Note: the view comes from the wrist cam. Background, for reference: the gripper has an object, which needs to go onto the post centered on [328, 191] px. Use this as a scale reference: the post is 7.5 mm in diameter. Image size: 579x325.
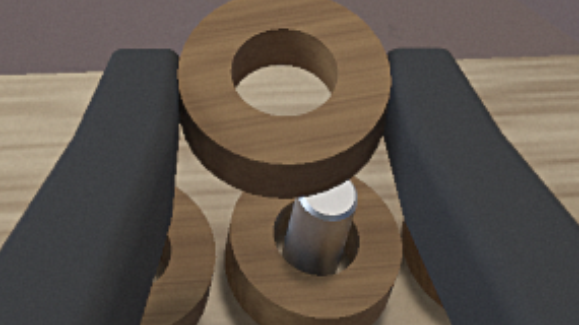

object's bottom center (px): (282, 107)
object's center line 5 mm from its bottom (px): (284, 78)
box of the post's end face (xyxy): [302, 169, 354, 214]
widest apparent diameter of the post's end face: 53 px
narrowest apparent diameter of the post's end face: 43 px
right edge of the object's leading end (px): (383, 130)
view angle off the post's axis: 38 degrees
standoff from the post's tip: 21.5 mm
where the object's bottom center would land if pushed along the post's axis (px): (254, 228)
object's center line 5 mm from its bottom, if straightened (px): (289, 75)
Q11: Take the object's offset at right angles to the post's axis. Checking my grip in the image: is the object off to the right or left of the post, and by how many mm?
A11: Left, 7.6 mm
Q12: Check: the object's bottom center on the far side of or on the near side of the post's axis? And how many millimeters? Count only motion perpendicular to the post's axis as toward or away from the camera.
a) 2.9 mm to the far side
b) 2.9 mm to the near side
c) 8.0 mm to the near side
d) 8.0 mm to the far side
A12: c
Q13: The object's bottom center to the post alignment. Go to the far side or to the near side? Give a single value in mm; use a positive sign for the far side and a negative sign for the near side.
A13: +8.0
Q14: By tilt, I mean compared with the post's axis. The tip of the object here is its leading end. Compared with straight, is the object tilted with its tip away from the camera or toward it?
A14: It's tilted with its tip away from the camera.
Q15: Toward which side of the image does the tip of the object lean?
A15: Right
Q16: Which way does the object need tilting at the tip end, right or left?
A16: Left
